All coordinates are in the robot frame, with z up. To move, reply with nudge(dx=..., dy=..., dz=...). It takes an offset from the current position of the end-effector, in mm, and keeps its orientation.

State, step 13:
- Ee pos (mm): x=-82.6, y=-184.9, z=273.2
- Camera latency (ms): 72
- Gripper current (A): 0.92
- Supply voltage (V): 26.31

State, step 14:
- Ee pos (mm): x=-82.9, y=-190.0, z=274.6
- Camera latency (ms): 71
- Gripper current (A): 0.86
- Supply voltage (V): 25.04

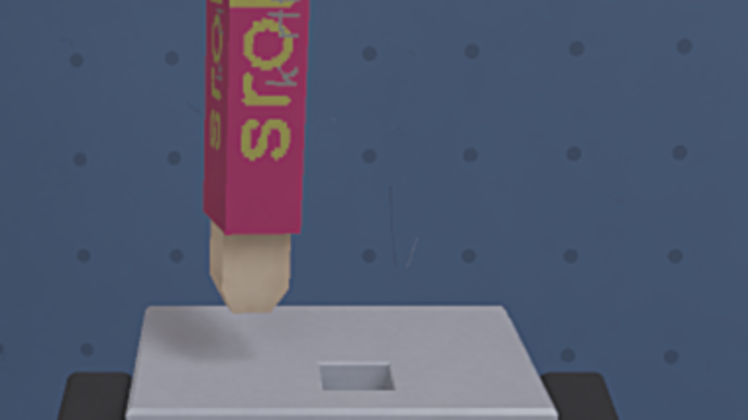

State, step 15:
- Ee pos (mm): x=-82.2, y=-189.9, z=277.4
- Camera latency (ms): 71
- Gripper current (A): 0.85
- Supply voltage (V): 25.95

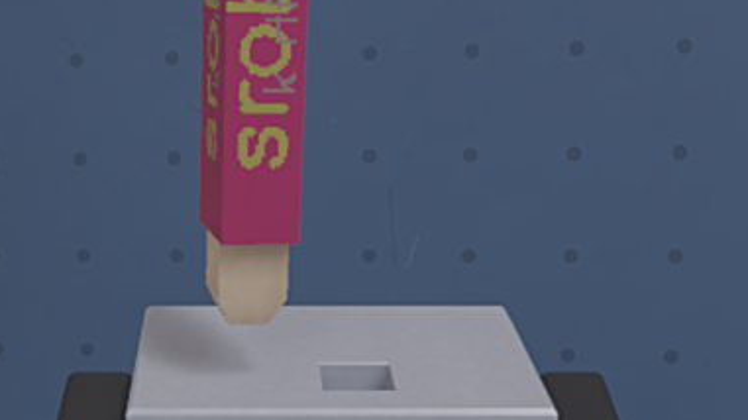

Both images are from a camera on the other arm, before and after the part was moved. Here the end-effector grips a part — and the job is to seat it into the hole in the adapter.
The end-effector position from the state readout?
x=-82.2, y=-189.9, z=277.4
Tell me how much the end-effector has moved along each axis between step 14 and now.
x=0.7, y=0.1, z=2.8
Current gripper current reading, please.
0.85 A
